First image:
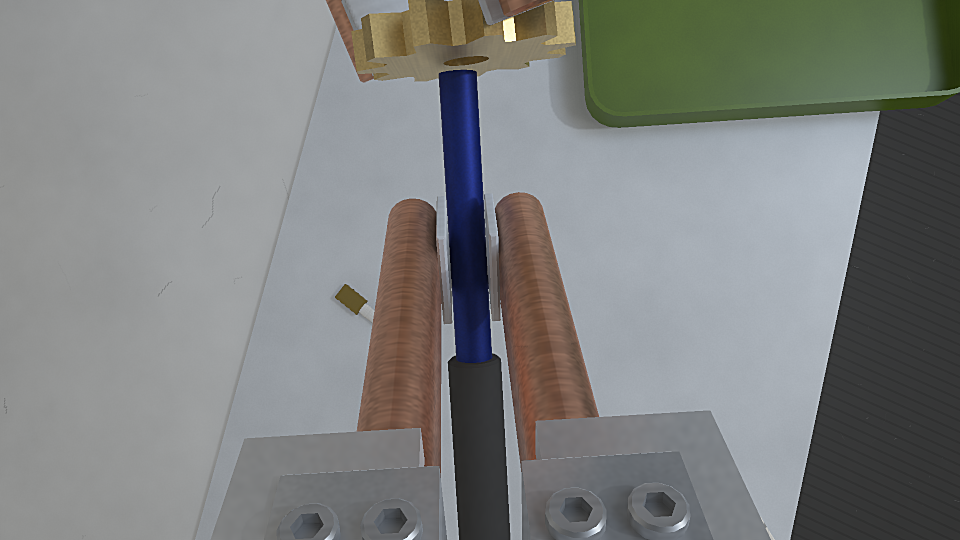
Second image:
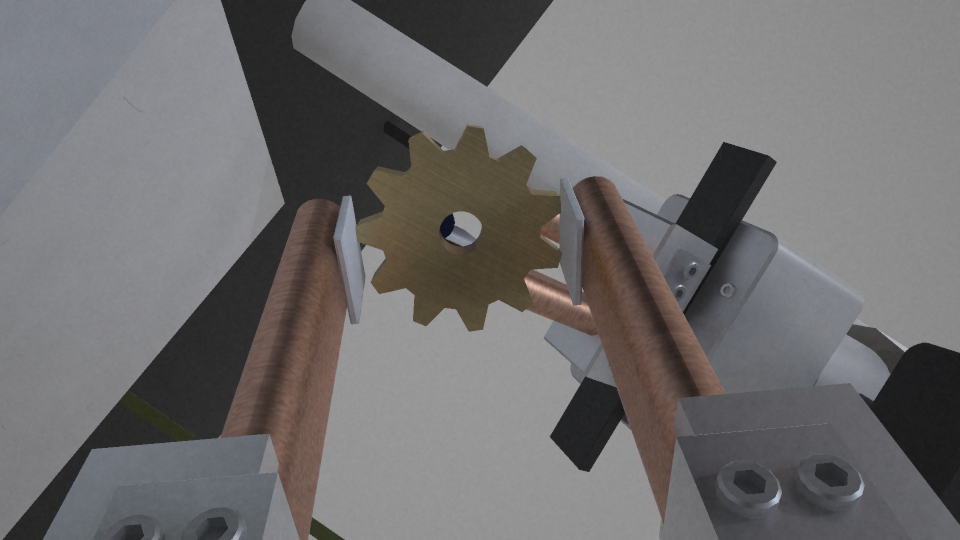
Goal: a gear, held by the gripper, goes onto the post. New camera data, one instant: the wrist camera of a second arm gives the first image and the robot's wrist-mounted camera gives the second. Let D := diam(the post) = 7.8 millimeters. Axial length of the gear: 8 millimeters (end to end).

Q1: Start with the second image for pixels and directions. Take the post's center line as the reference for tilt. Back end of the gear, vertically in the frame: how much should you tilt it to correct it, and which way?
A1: 3°, up

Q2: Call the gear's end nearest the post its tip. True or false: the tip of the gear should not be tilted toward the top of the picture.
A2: True

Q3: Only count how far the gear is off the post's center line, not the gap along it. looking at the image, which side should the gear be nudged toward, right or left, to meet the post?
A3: left

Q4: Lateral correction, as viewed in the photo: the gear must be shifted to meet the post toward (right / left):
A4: Left

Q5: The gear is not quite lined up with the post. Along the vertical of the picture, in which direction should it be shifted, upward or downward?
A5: Upward

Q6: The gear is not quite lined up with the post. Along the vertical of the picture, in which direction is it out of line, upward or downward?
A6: Downward
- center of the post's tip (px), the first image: (457, 72)
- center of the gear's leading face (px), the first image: (466, 61)
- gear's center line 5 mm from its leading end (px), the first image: (463, 34)
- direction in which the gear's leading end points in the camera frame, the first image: [0.12, 0.98, 0.13]
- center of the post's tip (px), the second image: (436, 222)
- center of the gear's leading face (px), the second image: (460, 226)
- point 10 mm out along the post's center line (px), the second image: (437, 229)
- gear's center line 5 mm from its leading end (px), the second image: (460, 230)
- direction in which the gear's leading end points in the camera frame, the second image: [-0.04, -0.26, 0.96]
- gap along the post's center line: 1.4 mm
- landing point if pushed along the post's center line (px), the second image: (460, 225)
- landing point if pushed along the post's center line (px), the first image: (466, 68)

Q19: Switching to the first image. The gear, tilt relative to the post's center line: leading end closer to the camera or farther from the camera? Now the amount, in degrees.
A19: 0°

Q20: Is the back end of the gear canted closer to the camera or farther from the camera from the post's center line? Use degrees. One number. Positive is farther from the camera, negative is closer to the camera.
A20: 0

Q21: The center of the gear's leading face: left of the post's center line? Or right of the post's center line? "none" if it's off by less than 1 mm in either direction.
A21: right

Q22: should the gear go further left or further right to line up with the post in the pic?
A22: further left

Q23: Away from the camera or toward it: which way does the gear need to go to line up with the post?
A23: away

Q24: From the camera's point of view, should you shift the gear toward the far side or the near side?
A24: The far side
